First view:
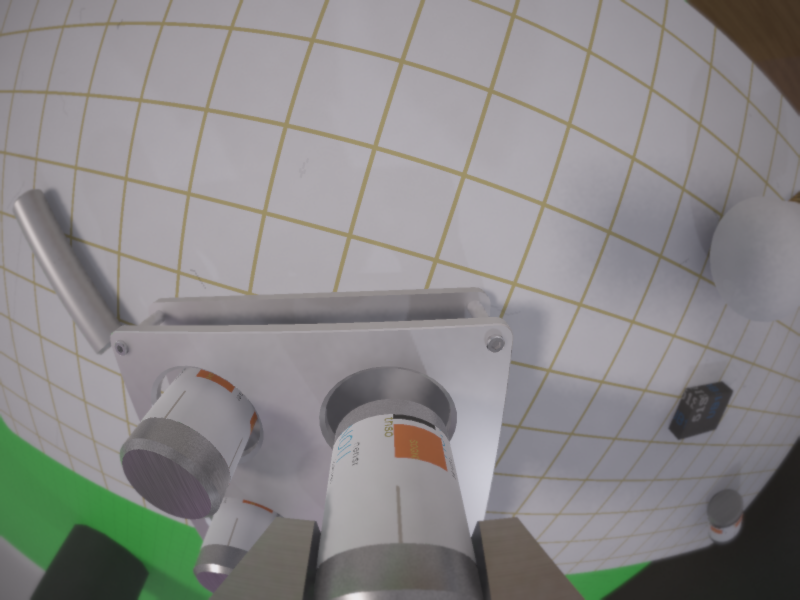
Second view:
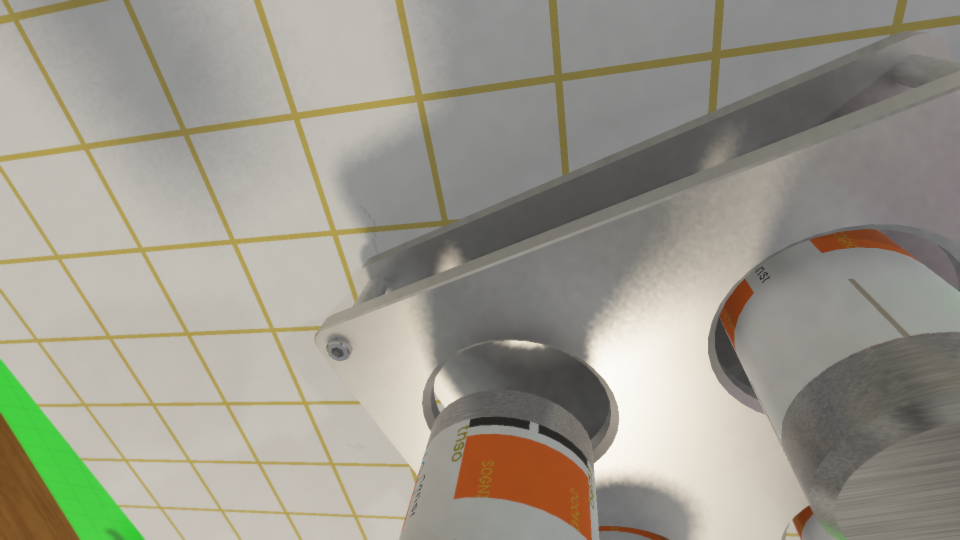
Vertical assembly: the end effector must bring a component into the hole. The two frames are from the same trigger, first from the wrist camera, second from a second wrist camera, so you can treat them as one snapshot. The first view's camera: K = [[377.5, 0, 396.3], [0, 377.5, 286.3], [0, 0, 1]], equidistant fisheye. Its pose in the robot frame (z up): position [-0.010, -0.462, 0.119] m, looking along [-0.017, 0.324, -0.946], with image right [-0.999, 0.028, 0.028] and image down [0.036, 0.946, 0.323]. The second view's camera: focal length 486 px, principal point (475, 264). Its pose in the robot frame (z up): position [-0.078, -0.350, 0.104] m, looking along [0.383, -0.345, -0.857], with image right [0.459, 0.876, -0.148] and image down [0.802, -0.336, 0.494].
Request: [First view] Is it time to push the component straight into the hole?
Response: Yes. It's lined up and straight, so guide it straight in.
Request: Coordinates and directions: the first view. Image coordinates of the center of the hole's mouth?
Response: (388, 424)
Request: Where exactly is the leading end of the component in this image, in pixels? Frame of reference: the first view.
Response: (391, 439)
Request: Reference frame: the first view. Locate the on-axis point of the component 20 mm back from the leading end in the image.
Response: (393, 491)
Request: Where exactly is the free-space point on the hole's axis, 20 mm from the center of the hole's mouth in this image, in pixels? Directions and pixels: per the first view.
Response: (388, 472)
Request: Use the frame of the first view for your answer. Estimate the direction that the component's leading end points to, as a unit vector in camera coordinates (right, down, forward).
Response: [-0.03, -0.32, 0.95]
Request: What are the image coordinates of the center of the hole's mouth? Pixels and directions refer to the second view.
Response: (517, 417)
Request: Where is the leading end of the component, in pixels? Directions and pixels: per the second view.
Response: (510, 442)
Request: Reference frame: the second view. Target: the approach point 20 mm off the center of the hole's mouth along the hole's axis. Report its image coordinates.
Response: (509, 503)
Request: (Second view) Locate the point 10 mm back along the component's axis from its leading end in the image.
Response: (505, 486)
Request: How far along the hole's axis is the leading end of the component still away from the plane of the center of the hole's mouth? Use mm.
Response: 7.2 mm
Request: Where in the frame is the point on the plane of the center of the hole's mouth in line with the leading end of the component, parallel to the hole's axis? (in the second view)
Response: (513, 414)
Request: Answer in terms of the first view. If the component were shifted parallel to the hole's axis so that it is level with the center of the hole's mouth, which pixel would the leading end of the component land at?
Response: (391, 423)
